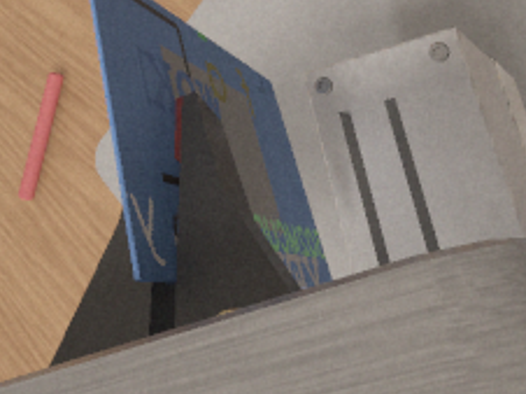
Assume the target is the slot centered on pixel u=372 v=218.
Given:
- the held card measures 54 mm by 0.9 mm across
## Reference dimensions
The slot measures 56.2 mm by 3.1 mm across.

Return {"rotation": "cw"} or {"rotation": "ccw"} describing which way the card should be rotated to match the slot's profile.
{"rotation": "cw"}

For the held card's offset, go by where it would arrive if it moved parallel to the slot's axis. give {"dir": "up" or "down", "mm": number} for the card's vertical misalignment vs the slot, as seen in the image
{"dir": "up", "mm": 11.2}

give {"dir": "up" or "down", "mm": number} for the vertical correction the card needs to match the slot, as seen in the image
{"dir": "down", "mm": 11.2}

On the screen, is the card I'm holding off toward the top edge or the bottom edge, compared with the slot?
top

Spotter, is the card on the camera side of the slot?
No

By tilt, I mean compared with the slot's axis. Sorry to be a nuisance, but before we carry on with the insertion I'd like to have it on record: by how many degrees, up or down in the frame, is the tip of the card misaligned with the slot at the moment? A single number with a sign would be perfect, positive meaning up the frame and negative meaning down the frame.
-8°

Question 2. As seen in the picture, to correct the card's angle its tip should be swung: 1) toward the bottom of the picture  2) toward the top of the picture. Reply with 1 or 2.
2

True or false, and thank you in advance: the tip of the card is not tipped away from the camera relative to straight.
False
